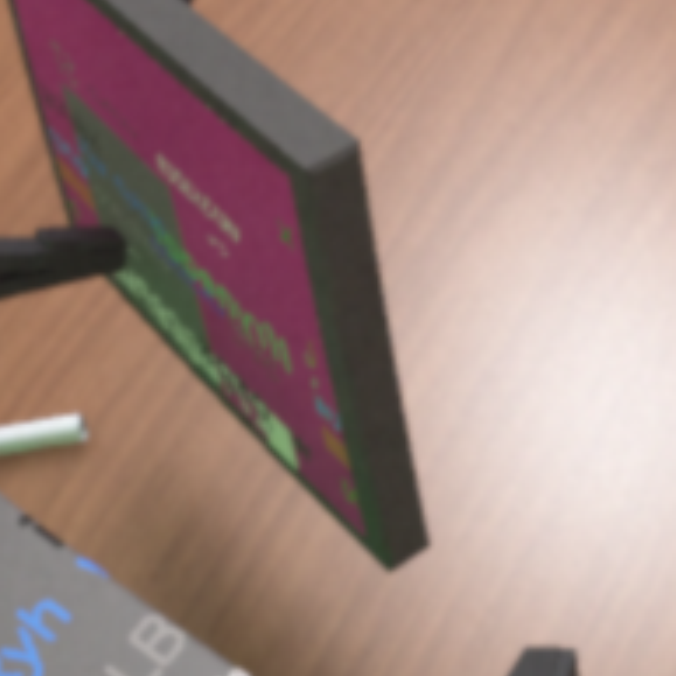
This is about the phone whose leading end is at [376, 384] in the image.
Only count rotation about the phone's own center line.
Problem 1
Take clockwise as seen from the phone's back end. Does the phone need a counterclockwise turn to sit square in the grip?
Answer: Yes
